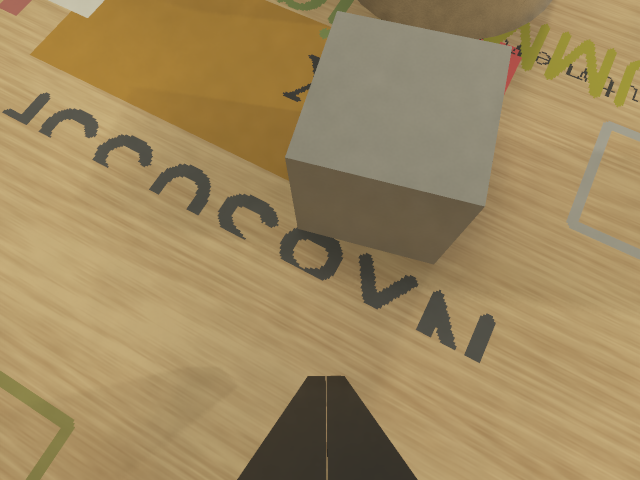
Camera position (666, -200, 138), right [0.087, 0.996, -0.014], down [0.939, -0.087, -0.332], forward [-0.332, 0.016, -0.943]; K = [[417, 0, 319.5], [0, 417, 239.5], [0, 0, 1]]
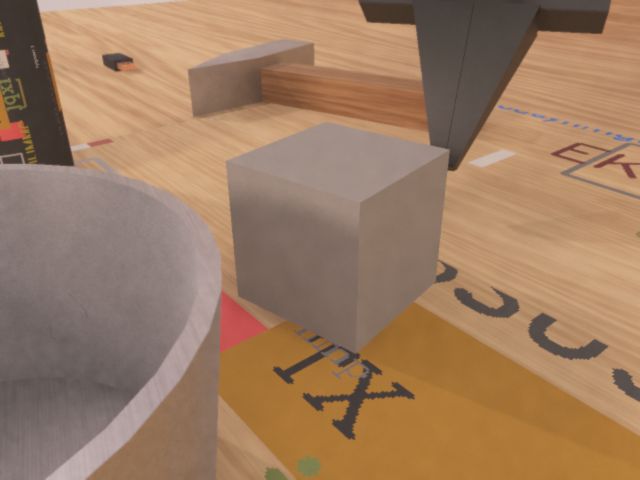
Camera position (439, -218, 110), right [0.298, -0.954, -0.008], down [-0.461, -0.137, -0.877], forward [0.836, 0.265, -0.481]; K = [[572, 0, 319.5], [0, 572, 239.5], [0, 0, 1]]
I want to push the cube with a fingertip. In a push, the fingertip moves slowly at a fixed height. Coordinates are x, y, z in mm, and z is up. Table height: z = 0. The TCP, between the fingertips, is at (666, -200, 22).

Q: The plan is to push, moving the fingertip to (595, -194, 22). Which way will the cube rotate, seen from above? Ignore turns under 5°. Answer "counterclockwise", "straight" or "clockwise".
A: clockwise

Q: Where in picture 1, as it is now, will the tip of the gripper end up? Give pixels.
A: (324, 150)

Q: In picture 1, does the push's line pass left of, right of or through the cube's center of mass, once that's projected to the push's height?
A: Left of it
